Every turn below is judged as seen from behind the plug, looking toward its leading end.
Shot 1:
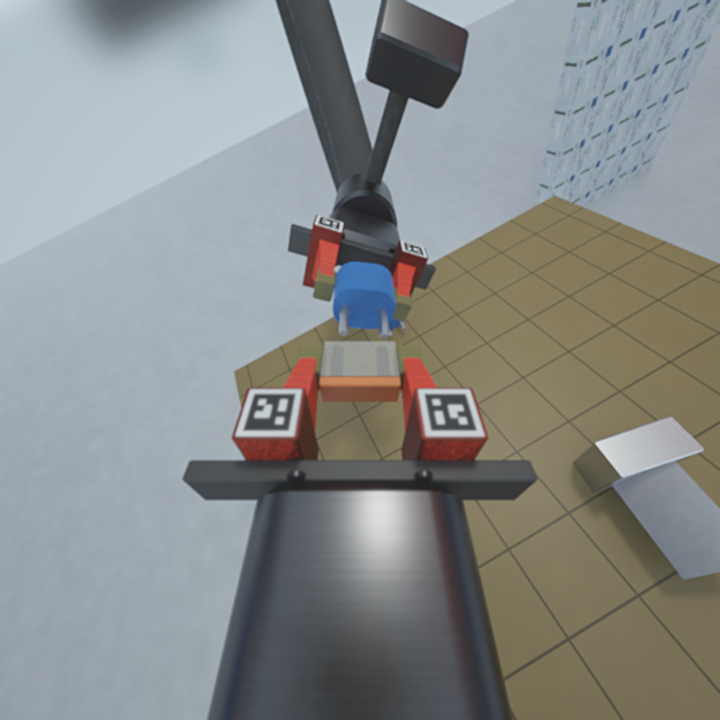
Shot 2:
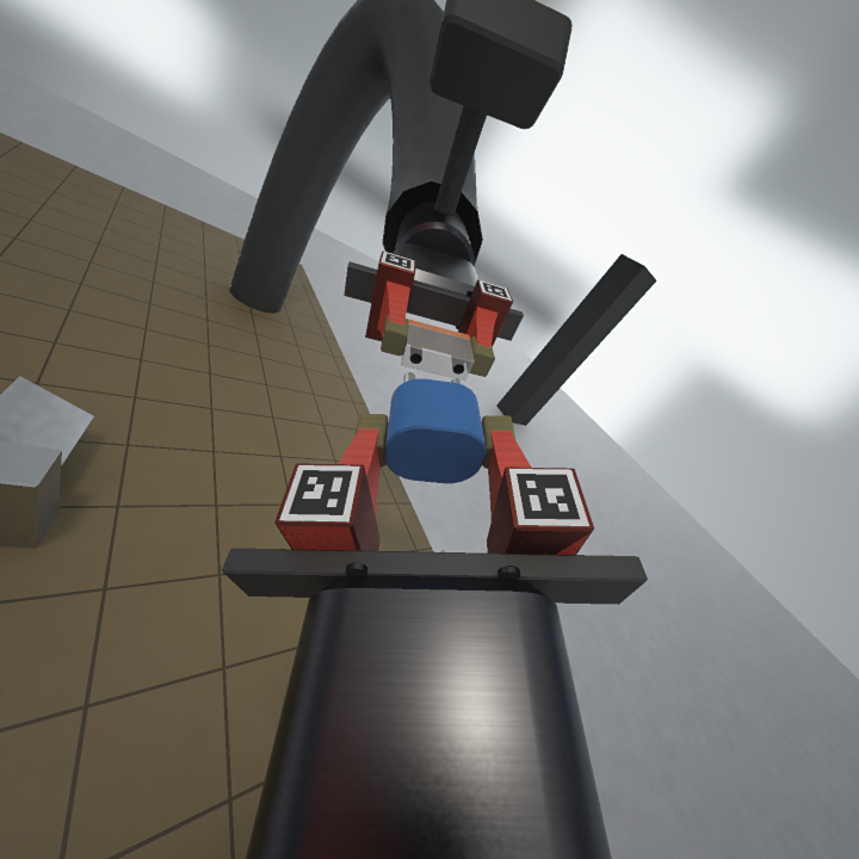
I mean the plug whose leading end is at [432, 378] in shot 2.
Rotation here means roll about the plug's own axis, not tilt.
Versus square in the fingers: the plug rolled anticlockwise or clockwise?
clockwise

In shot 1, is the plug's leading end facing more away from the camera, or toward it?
toward

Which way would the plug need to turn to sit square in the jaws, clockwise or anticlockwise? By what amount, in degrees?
anticlockwise, 9°
